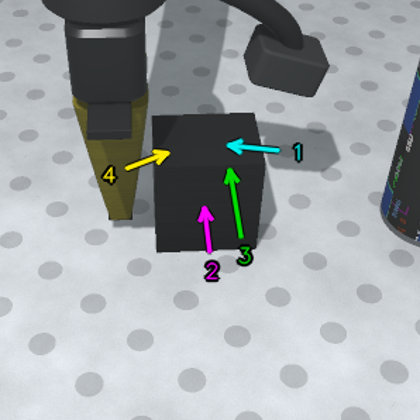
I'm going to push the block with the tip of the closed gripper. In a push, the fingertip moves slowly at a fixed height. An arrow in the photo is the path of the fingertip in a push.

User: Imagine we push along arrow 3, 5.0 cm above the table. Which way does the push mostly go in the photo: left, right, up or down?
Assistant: up

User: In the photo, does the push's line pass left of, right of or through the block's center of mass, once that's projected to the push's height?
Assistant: Right of it

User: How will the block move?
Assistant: It slides, and turns counterclockwise by about 25° (seen from above).
